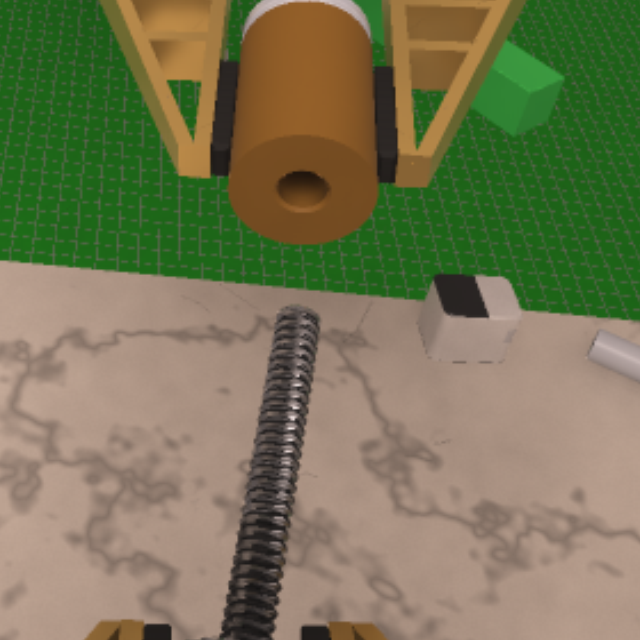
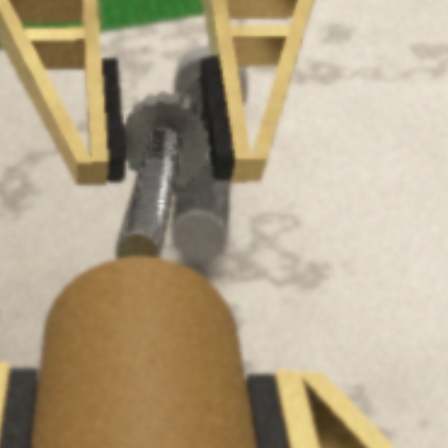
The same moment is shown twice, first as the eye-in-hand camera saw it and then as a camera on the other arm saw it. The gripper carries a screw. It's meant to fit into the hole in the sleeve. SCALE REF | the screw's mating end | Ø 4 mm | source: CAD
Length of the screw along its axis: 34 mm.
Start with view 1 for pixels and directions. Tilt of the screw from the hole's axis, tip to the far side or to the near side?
near side

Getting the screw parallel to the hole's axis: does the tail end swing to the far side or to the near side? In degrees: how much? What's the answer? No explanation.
near side, 7.1°

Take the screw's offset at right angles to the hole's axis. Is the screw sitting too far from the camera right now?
Yes

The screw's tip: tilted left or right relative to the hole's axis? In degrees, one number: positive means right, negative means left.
6.5

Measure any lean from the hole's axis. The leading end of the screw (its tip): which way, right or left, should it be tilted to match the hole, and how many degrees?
Left, 6.5°
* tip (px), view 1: (299, 317)
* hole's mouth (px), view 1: (302, 192)
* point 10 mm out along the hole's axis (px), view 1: (300, 268)
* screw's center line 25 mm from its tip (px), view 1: (252, 600)
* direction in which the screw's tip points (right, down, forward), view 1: [0.20, -0.74, 0.64]
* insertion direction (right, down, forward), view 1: [0.09, -0.66, 0.75]
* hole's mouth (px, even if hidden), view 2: (140, 344)
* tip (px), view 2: (137, 253)
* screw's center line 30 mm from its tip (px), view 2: (165, 143)
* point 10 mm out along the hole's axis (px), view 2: (138, 271)
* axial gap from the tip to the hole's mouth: 15 mm
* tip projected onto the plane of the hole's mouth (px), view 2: (140, 358)
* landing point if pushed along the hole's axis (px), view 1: (302, 200)

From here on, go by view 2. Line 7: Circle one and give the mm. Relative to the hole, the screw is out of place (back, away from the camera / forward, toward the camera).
Back, away from the camera, 1 mm

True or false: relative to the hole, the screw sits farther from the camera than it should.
True

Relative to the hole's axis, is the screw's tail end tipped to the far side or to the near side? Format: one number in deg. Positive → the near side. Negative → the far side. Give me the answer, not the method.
-7.5

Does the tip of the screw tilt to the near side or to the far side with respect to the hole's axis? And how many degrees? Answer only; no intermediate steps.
near side, 7.5°
